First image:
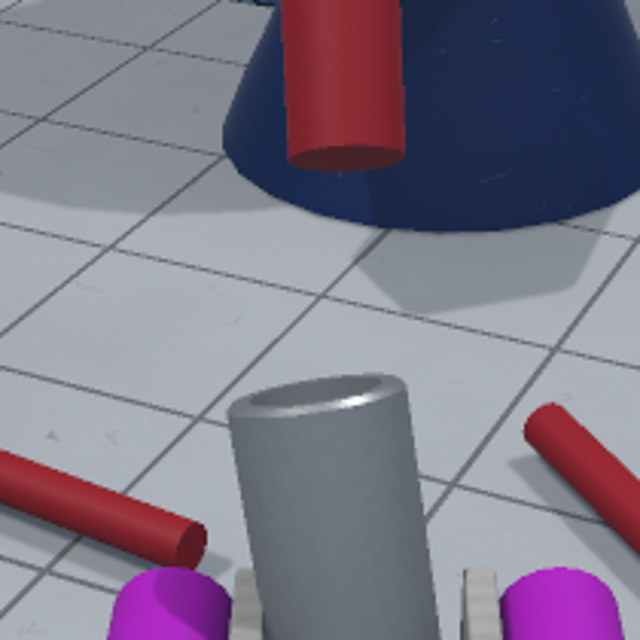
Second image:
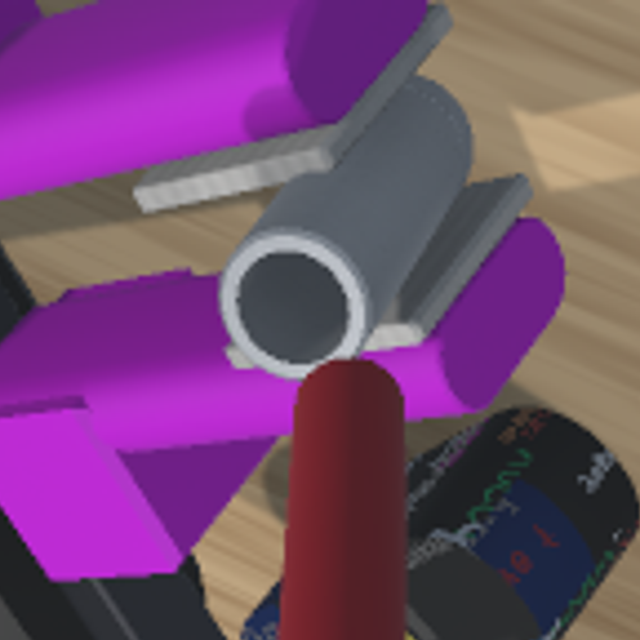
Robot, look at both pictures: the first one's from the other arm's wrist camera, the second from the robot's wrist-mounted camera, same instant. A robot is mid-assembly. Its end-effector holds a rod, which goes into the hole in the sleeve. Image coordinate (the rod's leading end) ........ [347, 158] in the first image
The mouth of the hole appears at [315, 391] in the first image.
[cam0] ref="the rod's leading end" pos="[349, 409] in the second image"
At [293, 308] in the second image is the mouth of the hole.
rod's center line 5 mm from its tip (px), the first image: [343, 75]
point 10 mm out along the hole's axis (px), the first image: [289, 222]
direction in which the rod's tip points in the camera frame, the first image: [0.04, 0.99, 0.12]
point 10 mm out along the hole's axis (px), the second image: [251, 369]
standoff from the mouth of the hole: 12.9 mm
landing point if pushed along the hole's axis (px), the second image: [398, 327]
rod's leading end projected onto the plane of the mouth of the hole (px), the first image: [376, 366]

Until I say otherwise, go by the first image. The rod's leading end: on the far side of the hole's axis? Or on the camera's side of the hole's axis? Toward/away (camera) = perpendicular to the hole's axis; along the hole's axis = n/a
far side

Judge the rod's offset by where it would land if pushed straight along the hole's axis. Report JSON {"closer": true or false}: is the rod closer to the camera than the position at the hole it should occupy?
{"closer": false}

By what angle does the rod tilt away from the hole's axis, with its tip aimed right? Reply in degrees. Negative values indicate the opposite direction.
-6

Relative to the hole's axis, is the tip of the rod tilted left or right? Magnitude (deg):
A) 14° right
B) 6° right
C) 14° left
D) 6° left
D

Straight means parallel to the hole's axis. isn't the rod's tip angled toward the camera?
yes

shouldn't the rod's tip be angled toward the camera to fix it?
no
